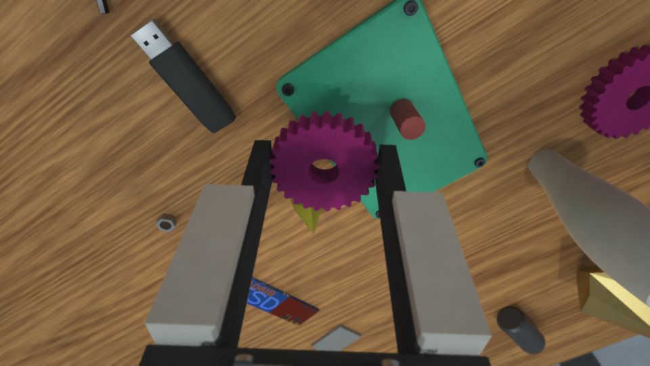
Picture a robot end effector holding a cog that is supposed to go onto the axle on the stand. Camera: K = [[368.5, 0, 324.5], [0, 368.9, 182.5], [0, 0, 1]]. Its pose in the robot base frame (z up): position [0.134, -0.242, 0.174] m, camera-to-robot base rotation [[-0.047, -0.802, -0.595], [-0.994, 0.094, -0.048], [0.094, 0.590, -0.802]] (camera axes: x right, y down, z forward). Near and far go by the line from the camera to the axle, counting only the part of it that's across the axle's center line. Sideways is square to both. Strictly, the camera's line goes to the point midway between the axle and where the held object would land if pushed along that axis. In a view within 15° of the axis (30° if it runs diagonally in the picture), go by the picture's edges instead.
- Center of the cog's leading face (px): (324, 157)
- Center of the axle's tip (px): (412, 128)
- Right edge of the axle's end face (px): (425, 123)
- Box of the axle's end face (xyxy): [400, 116, 425, 139]
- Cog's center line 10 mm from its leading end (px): (324, 170)
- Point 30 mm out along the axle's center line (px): (434, 163)
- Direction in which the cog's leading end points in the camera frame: [0.02, -0.63, 0.77]
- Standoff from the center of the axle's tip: 6 mm
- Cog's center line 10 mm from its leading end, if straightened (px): (326, 169)
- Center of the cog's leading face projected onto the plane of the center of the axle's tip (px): (323, 150)
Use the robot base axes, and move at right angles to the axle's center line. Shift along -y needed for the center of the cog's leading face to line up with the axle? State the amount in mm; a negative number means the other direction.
42
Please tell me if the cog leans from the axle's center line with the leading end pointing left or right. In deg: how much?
Right, 7 degrees
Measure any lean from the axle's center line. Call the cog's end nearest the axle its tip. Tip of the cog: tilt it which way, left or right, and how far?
7° to the left
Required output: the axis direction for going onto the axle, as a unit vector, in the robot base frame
[0.00, 0.00, -1.00]
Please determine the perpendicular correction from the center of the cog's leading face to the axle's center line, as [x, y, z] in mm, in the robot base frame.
[7.7, -42.2, 0.0]
